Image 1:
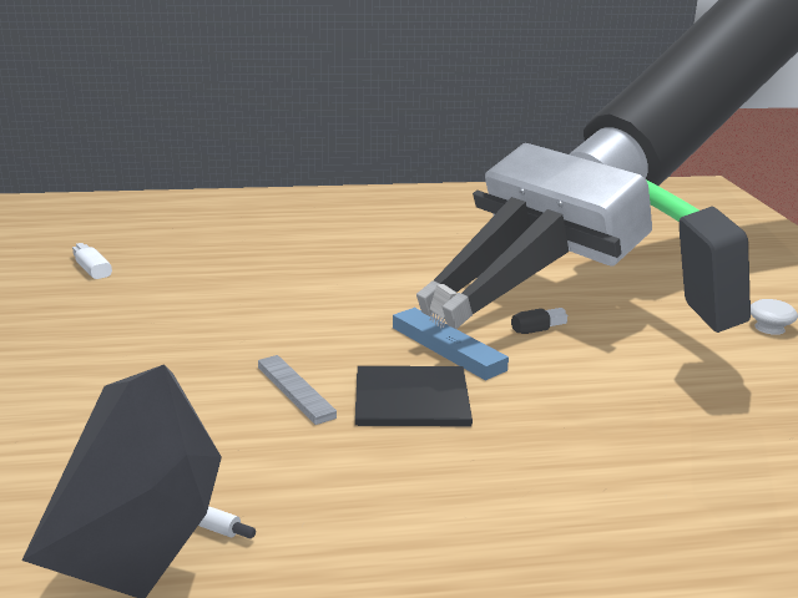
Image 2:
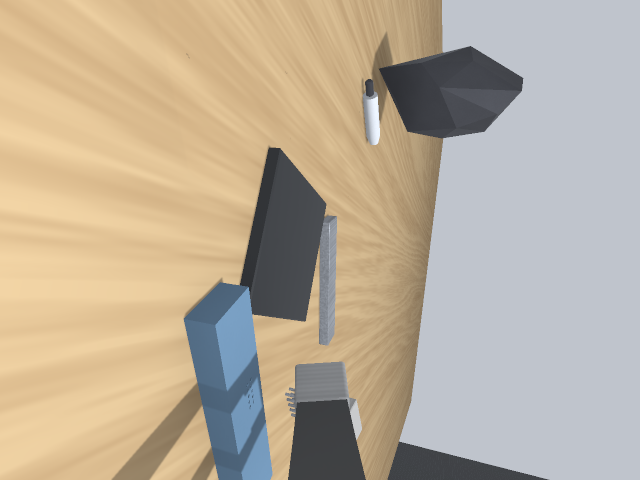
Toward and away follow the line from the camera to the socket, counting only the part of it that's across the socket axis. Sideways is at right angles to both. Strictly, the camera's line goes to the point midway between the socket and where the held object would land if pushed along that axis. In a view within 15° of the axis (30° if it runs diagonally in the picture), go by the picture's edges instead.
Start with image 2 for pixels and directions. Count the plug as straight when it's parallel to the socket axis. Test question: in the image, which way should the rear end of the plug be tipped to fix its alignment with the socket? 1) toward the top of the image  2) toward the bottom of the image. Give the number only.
1

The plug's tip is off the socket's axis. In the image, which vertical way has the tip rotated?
Up

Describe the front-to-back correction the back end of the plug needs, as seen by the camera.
Leaning away from the camera

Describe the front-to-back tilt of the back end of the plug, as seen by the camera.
Leaning toward the camera

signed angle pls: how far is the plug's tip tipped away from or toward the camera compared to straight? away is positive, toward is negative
+12°

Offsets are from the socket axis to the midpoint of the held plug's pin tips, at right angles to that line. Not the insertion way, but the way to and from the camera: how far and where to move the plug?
11.4 mm closer to the camera
